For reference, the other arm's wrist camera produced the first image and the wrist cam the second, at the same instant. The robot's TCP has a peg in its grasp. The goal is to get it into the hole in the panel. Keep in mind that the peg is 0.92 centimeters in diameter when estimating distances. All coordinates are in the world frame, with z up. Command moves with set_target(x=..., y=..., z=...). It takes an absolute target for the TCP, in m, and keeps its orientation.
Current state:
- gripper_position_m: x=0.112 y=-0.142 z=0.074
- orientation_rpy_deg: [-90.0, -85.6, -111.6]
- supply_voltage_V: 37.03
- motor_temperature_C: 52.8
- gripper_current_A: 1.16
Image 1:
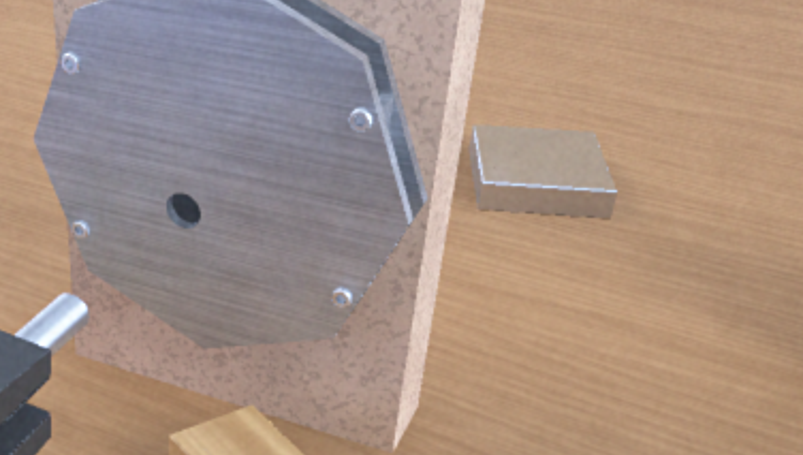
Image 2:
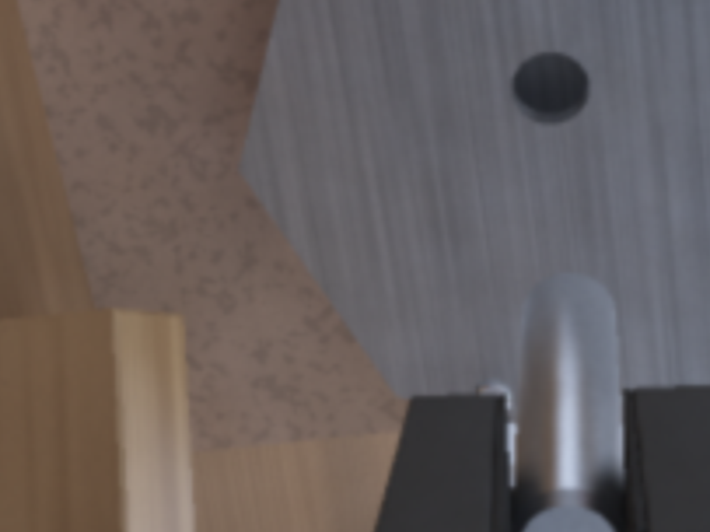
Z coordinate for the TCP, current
0.074 m
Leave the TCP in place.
set_target(x=0.112, y=-0.142, z=0.074)
